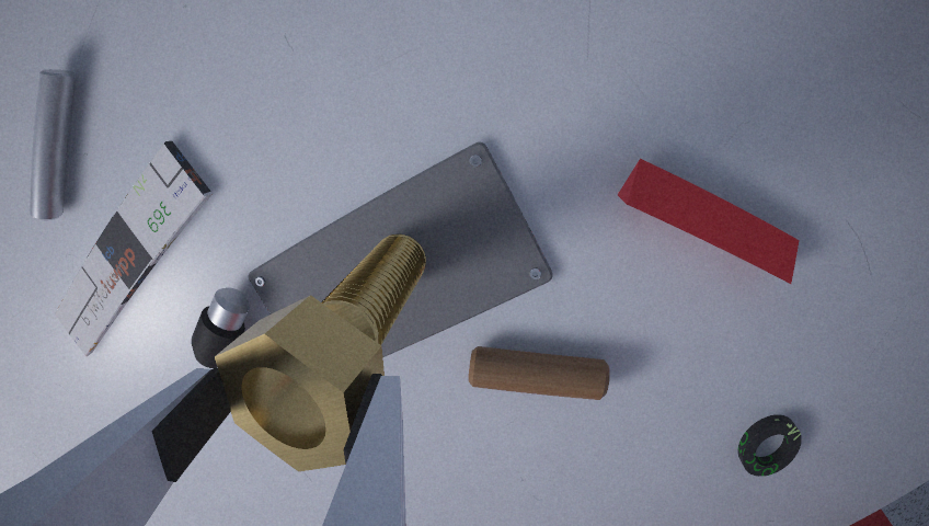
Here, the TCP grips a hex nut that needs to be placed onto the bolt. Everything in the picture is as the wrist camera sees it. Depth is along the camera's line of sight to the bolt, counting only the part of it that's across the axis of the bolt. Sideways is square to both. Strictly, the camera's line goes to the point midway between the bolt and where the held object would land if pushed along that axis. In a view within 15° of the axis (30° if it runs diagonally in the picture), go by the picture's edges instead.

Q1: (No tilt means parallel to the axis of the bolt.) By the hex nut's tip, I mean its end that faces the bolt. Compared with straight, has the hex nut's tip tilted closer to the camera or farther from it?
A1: Closer to the camera.
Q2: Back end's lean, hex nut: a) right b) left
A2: b
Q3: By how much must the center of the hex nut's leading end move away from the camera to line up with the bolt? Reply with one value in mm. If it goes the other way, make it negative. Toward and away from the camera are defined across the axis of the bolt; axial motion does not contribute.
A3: -0.6
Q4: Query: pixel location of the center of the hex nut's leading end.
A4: (322, 366)
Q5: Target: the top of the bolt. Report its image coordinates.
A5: (340, 337)
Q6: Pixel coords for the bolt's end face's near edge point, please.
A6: (359, 312)
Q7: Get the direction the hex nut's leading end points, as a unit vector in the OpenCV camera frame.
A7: [0.30, -0.39, 0.87]
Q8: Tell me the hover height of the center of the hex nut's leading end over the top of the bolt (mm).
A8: 13.6
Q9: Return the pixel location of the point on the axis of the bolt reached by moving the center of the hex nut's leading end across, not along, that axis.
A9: (321, 363)
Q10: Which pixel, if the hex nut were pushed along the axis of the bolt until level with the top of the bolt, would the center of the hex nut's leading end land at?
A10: (341, 340)
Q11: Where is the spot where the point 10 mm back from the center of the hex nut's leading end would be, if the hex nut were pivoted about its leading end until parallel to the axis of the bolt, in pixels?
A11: (306, 388)
